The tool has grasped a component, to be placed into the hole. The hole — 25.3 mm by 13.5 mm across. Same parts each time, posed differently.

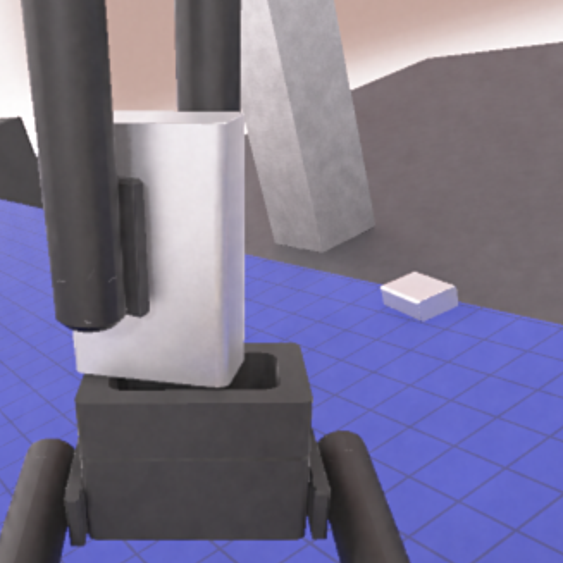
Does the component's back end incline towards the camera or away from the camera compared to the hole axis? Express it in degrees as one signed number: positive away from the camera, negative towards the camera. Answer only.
0
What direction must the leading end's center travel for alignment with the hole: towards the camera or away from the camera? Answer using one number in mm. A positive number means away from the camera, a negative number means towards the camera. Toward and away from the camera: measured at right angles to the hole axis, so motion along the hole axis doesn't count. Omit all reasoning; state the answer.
-0.9

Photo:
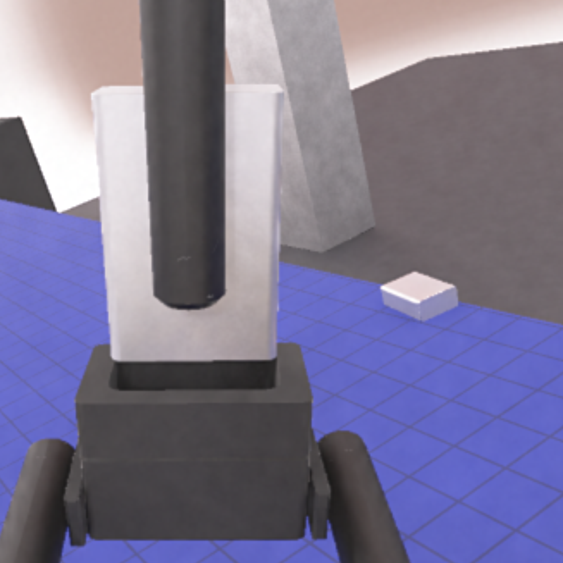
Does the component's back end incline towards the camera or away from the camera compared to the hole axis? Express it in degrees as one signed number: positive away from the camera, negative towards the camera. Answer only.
0
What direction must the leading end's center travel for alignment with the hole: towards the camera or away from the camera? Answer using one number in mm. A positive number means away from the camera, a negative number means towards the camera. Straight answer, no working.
0.0

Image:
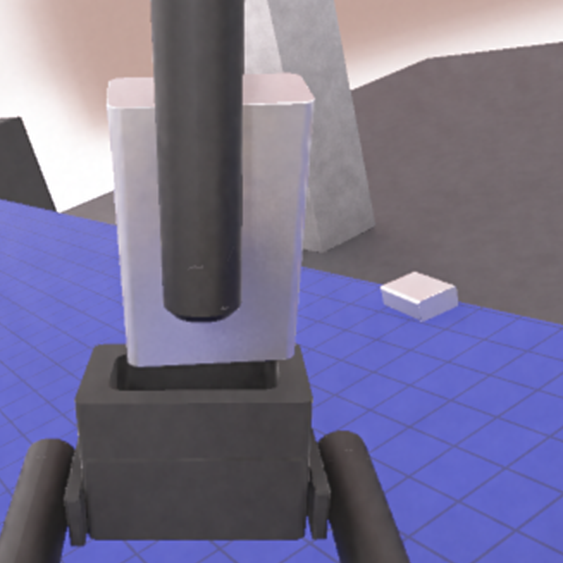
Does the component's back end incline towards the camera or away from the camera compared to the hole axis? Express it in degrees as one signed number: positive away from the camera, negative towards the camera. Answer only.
-11
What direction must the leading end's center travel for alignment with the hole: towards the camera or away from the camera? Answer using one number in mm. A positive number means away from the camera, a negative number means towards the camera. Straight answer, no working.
1.2

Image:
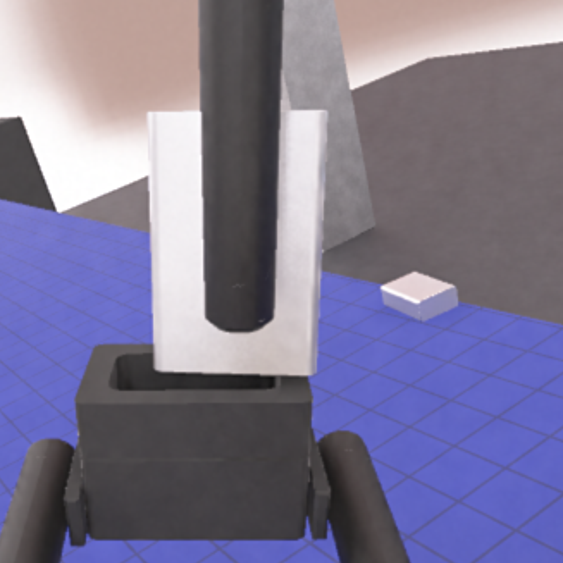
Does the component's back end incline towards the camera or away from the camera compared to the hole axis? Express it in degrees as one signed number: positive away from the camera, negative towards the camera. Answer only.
8
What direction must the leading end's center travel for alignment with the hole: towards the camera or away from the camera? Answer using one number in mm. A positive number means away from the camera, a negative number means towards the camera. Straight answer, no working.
-0.5

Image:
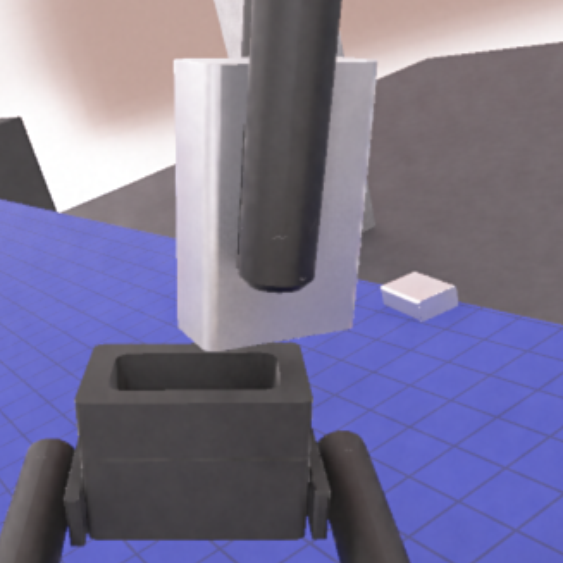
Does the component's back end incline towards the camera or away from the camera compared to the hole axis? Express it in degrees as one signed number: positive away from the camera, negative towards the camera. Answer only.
0
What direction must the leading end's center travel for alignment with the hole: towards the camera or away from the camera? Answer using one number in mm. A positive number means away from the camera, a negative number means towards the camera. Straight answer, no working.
1.0

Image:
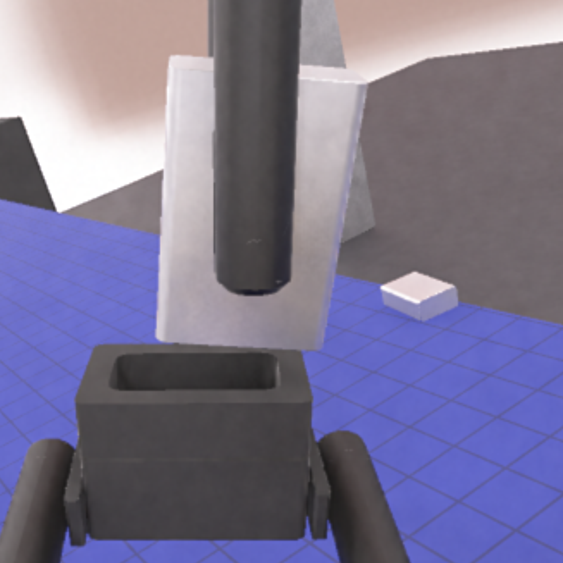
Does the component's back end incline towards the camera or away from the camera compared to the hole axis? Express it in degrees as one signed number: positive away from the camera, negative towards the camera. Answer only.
-4
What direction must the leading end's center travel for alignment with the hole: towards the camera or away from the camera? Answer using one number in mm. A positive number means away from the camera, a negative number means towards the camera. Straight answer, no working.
0.5

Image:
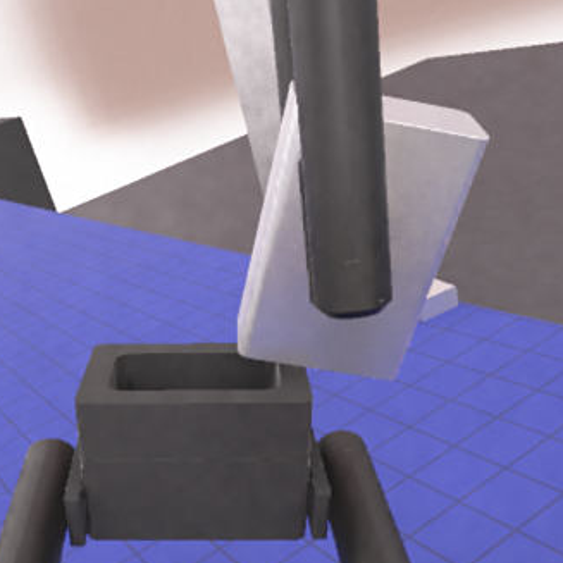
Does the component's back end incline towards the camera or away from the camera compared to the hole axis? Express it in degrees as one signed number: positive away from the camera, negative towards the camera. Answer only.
-9
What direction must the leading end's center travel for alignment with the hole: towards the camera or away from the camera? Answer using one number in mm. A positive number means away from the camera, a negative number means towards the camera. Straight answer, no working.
-2.0
